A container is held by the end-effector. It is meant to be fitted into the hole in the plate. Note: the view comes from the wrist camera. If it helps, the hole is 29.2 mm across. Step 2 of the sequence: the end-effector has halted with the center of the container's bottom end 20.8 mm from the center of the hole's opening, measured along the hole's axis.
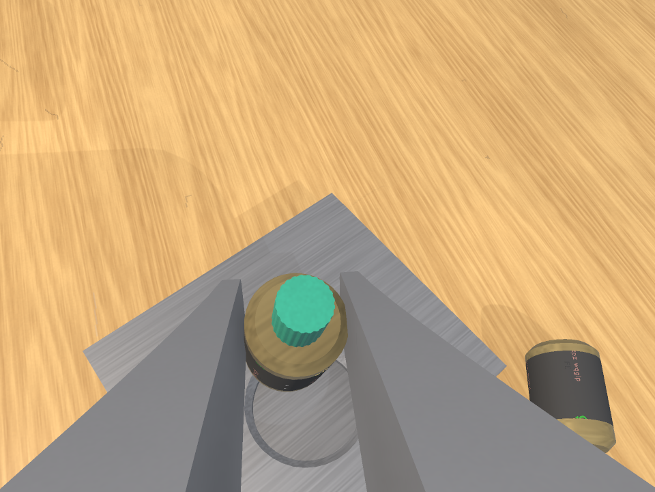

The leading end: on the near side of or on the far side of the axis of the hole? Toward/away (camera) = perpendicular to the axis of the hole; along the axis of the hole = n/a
far side

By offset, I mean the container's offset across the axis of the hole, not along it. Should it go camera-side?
Yes.
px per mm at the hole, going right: 3.8
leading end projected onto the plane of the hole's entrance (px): [289, 376]
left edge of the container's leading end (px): [252, 350]
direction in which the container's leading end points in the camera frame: [-0.15, 0.37, 0.92]

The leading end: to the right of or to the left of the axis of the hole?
left
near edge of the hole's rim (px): [310, 459]

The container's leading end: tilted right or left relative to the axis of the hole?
left
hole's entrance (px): [306, 401]
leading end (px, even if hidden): [286, 349]

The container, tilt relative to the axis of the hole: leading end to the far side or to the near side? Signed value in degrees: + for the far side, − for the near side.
10

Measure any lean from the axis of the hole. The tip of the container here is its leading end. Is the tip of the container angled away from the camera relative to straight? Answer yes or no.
yes
